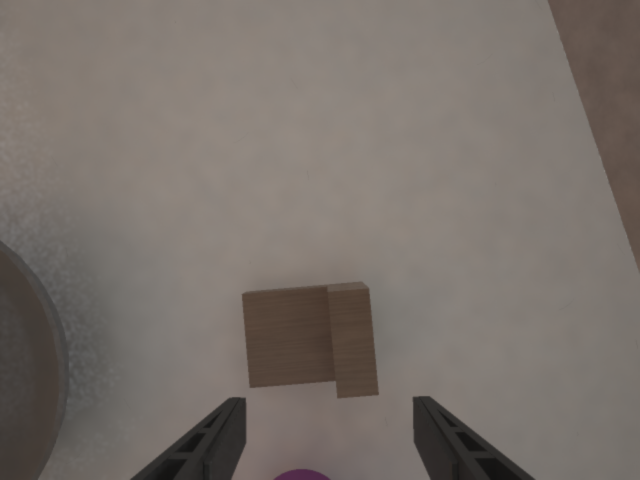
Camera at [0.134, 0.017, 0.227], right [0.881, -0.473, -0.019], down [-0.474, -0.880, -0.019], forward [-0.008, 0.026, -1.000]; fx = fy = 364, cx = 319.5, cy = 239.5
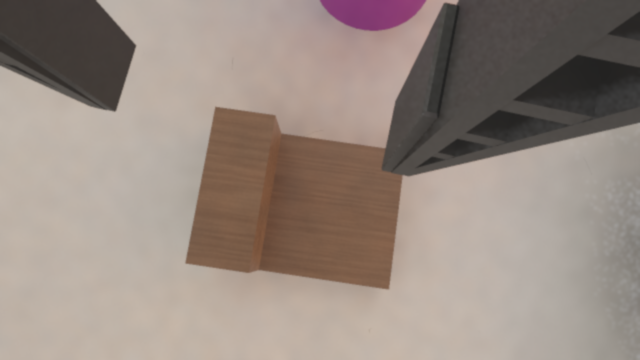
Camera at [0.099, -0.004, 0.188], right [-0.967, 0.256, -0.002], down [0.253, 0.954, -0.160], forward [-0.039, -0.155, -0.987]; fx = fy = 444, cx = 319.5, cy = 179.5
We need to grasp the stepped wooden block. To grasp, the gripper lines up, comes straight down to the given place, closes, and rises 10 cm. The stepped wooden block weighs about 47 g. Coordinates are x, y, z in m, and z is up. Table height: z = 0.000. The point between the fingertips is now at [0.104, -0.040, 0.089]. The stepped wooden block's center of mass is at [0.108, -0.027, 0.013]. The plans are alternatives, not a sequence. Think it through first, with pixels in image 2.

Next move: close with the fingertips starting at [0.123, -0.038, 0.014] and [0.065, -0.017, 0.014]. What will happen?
Open fingertips: [238, 185] and [395, 197]
Their height above the table: 0.014 m
Way in: a finger hits the stepped wooden block at [218, 198].
Answer: A finger hits the stepped wooden block on the way in.

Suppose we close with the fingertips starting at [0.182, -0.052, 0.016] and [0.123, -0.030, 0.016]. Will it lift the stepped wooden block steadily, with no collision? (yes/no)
Open fingertips: [84, 188] and [241, 202]
Their height above the table: 0.016 m
Way in: a finger hits the stepped wooden block at [239, 173].
Answer: no

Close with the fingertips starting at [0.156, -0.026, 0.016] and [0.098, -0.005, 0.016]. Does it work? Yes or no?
Open fingertips: [160, 234] and [321, 249]
Their height above the table: 0.016 m
Way in: clear.
The fingers overlap it by 0.021 m from their tips.
Width at the pads: 0.021 m
Once gripped, the pads press on it head-on.
Weight: about 47 g
Center of mass: [283, 201], 0.024 m horizontally from the middle of where it's gripped
The pads can hold that.
Answer: Yes

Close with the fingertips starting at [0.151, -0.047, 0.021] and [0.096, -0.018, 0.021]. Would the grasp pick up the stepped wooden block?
Open fingertips: [159, 177] and [318, 213]
Their height above the table: 0.021 m
Way in: clear.
The fingers overlap it by 0.016 m from their tips.
Width at the pads: 0.022 m
Once gripped, the pads press on it head-on.
Weight: about 47 g
Center of mass: [283, 201], 0.016 m horizontally from the middle of where it's gripped
The pads can hold that.
Answer: Yes

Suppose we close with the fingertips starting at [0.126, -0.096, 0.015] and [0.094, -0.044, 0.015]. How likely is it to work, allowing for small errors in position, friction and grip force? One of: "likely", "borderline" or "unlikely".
Open fingertips: [199, 51] and [307, 152]
Their height above the table: 0.015 m
Way in: clear.
The fingers overlap it by 0.022 m from their tips.
They only catch its edge, so the first finger pushes it aside.
Answer: unlikely

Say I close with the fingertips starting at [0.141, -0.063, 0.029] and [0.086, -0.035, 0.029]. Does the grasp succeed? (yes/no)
Open fingertips: [168, 125] and [332, 161]
Their height above the table: 0.029 m
Way in: clear.
The fingers overlap it by 0.008 m from their tips.
Width at the pads: 0.022 m
Once gripped, the pads press on it head-on.
Weight: about 47 g
Center of mass: [283, 201], 0.024 m horizontally from the middle of where it's gripped
The pads can hold that.
Answer: yes
